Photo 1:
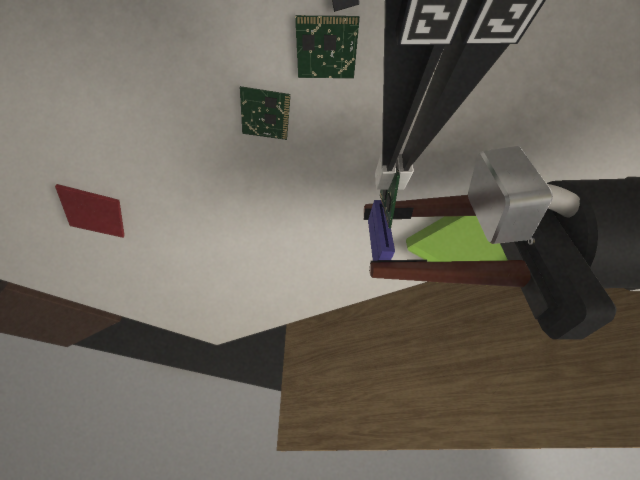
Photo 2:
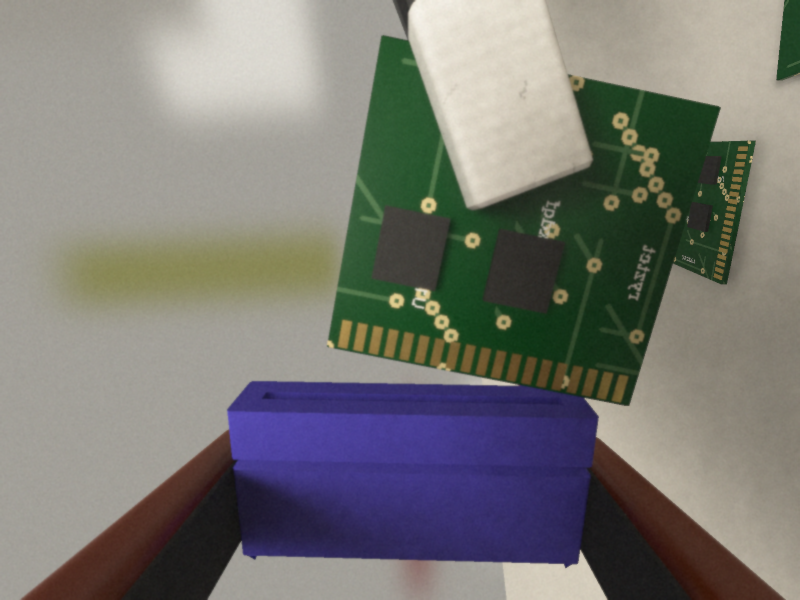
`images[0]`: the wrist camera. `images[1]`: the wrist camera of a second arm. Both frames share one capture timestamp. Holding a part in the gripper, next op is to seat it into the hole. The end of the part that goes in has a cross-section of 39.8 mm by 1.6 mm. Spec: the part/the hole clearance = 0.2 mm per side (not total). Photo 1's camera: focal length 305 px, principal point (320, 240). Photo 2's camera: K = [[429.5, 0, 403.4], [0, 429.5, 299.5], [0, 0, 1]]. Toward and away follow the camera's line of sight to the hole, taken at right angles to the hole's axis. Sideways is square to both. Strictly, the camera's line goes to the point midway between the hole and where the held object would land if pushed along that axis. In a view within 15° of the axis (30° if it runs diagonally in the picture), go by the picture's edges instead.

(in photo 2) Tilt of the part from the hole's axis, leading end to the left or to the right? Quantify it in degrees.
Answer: 10° left
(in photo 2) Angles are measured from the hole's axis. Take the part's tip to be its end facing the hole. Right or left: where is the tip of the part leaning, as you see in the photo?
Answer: left
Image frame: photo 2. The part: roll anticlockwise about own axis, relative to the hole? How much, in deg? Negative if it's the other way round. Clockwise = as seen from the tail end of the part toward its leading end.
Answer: 0
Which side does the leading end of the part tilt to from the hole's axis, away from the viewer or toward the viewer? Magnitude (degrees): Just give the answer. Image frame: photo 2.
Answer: 6° toward
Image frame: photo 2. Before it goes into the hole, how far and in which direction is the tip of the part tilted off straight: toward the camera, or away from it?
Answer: 6° toward the camera
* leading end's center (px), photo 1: (384, 210)
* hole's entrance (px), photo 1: (383, 223)
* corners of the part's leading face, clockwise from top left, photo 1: (379, 195), (381, 195), (391, 228), (388, 228)
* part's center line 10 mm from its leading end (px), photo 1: (386, 198)
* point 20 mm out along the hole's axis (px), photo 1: (391, 202)
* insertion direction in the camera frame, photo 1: [-0.08, 0.63, 0.77]
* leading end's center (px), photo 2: (477, 375)
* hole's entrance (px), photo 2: (411, 398)
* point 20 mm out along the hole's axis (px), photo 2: (413, 250)
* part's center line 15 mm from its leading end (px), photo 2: (504, 262)
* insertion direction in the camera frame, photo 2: [-0.01, 0.97, 0.26]
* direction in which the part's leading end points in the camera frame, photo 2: [-0.20, 0.97, 0.17]
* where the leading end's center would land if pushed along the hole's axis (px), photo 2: (476, 402)
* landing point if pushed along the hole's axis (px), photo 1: (383, 214)
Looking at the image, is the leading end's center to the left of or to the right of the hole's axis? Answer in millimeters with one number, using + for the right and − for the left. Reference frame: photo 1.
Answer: -2.2
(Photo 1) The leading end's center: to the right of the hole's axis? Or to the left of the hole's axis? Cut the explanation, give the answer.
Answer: left
